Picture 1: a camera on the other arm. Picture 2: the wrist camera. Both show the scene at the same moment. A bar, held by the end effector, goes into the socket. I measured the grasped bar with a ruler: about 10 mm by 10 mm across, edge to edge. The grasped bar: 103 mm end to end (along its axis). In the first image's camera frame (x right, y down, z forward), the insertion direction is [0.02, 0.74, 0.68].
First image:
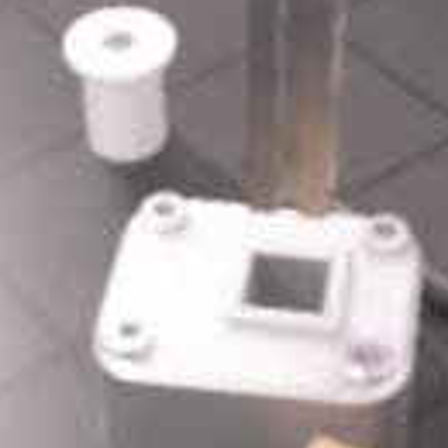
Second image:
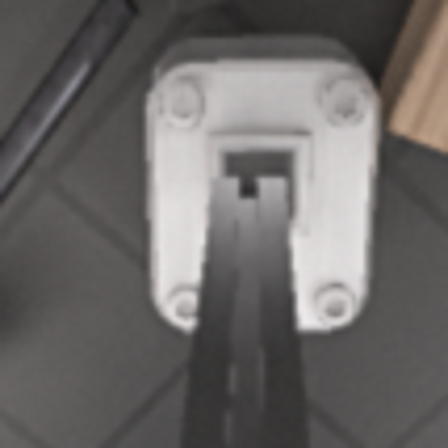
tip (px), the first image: (292, 192)
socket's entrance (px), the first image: (287, 278)
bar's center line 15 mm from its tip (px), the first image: (294, 98)
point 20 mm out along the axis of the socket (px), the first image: (288, 165)
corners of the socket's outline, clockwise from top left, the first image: (254, 246), (332, 254), (322, 311), (242, 302)
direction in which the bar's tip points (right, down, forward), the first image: [0.00, 0.76, 0.65]
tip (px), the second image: (248, 214)
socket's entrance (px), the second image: (259, 188)
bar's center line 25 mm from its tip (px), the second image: (247, 277)
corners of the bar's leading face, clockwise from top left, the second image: (212, 178), (285, 178), (284, 249), (212, 249)
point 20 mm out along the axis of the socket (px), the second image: (265, 230)
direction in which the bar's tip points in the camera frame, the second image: [0.04, -0.47, 0.88]
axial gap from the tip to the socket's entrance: 13.7 mm
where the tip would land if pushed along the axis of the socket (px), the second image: (245, 186)
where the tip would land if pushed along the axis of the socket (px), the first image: (292, 267)
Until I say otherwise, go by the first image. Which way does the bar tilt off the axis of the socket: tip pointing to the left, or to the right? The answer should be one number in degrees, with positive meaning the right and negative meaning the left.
-0.6
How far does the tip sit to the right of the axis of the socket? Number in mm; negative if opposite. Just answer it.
0.6
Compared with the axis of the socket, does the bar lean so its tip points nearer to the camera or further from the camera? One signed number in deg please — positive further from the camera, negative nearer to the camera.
-2.1
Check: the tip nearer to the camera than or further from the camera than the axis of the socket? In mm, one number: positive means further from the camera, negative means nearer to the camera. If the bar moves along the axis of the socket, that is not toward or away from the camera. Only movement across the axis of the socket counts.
2.0
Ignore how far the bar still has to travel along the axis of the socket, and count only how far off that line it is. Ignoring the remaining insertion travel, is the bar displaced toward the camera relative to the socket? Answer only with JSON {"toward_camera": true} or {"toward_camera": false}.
{"toward_camera": false}
